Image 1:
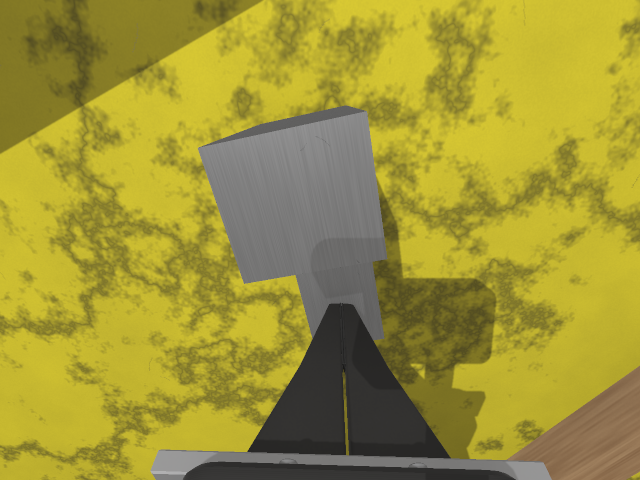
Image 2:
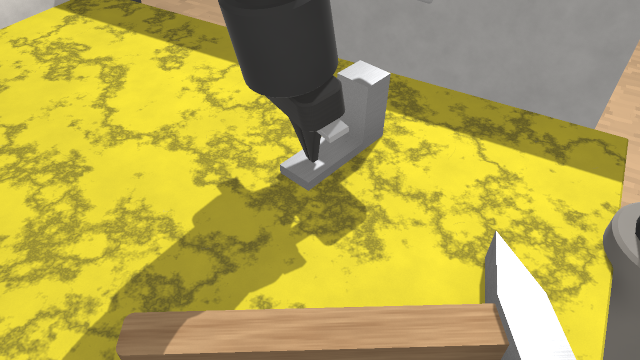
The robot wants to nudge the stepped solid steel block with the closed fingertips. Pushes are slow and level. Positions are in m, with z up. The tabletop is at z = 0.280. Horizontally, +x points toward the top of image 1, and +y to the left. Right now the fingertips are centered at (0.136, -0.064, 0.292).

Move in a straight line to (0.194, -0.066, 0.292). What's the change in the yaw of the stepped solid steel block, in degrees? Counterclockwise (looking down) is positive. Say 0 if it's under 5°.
6

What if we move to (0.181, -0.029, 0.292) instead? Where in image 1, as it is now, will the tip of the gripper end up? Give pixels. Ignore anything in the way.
(259, 214)

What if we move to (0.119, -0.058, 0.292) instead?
(329, 336)
